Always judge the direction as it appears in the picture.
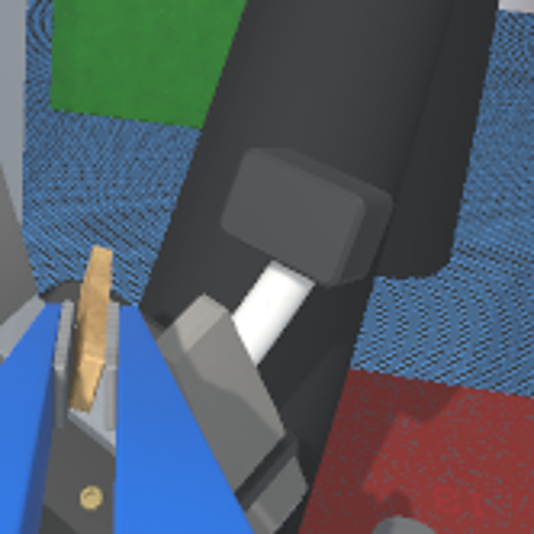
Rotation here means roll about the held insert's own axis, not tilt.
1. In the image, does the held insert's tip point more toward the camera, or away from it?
Away
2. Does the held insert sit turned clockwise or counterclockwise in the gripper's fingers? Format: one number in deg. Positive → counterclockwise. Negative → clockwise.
-15
